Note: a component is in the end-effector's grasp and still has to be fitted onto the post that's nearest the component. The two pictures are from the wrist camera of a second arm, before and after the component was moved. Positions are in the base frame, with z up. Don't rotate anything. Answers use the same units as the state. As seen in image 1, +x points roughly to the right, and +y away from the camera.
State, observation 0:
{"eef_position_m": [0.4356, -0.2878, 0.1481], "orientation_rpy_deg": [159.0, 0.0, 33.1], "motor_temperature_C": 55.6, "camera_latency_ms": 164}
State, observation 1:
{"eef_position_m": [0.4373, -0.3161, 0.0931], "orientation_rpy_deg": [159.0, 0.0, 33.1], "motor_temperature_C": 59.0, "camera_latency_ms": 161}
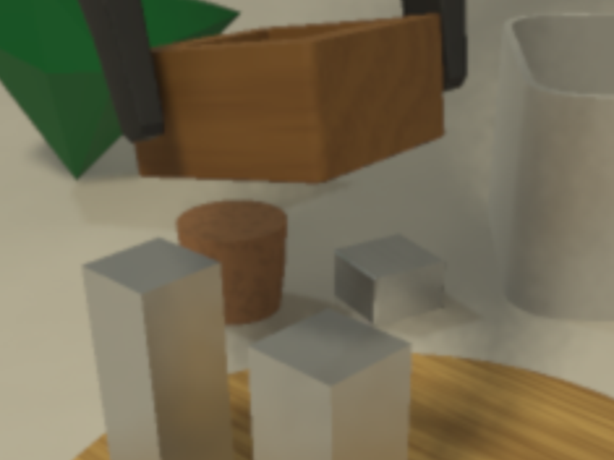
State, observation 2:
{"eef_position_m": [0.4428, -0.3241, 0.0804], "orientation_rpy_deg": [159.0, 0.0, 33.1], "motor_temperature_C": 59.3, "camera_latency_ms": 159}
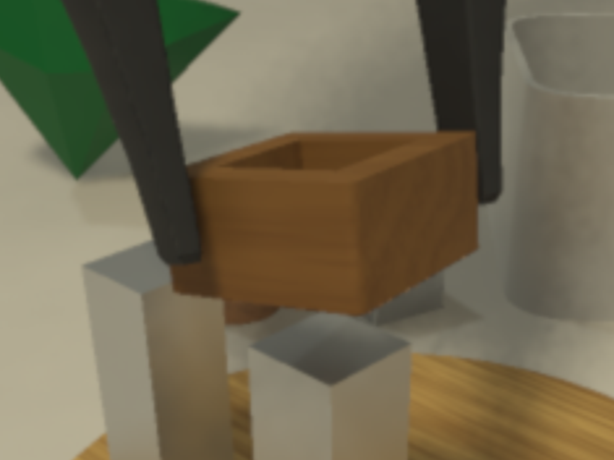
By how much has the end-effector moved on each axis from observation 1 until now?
[0.0055, -0.0080, -0.0127]
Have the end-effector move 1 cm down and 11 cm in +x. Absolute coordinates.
[0.5528, -0.3241, 0.0704]
